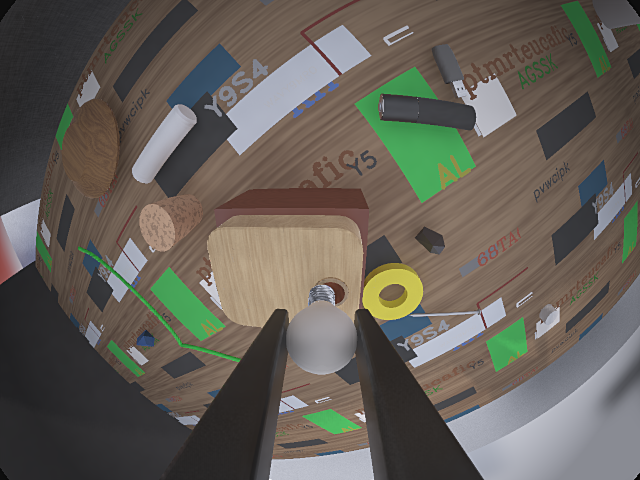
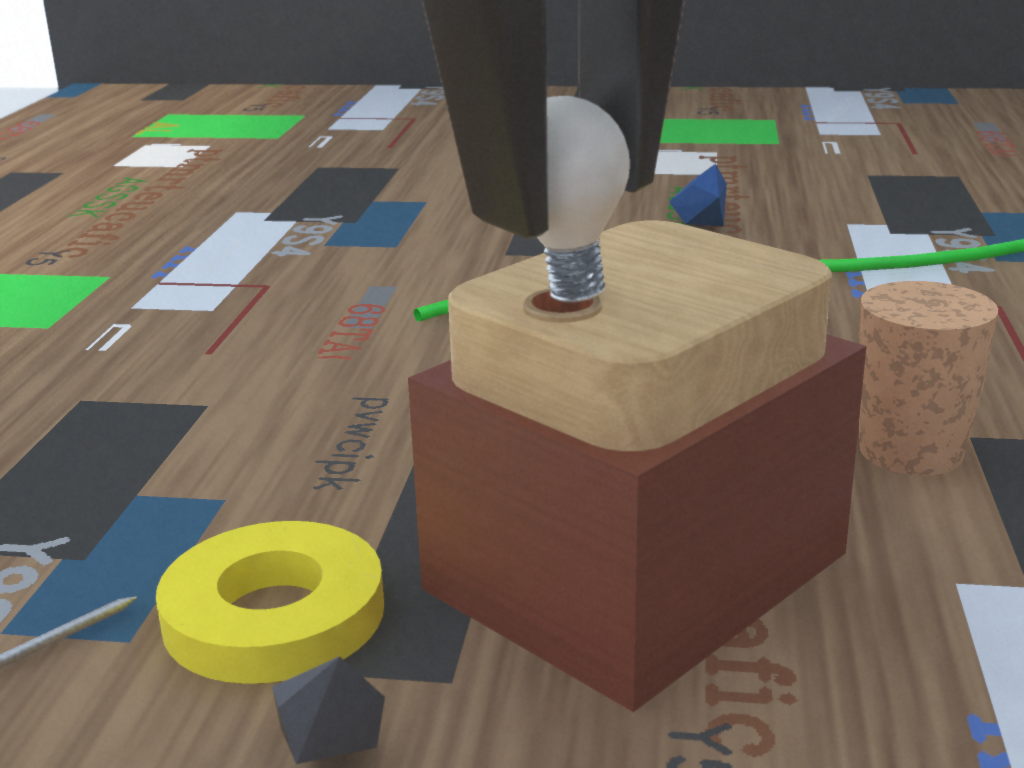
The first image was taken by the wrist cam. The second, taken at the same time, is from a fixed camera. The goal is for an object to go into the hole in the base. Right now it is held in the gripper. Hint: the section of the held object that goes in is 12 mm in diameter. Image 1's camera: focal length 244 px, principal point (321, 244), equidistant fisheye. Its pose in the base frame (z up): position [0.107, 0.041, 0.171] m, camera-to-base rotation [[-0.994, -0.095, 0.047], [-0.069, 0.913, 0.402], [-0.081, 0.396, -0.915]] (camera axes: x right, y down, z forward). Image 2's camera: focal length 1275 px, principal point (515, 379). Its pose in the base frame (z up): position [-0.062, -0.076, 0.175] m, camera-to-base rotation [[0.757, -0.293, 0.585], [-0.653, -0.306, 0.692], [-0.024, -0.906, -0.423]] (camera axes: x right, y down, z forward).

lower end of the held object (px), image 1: (321, 293)
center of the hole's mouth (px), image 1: (331, 293)
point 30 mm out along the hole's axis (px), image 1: (327, 339)
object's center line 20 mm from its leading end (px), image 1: (321, 324)
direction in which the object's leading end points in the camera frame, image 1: [0.00, -0.47, 0.88]
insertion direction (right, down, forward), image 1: [0.08, -0.40, 0.91]
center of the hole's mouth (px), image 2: (562, 301)
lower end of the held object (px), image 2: (577, 292)
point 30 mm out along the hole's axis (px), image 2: (561, 160)
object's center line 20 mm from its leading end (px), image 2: (566, 201)
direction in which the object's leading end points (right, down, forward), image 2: [0.14, 0.90, 0.42]
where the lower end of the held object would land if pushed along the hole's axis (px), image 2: (577, 295)
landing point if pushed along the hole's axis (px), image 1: (321, 292)
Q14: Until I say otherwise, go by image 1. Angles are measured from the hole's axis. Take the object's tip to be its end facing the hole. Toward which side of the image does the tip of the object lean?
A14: Left
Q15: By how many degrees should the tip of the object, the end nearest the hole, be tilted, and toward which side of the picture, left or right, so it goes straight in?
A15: 5° to the right
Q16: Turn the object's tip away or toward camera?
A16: away
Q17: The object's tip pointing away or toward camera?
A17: toward
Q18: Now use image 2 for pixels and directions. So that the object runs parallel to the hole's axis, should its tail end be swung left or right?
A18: right
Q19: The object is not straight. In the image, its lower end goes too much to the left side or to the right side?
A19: right
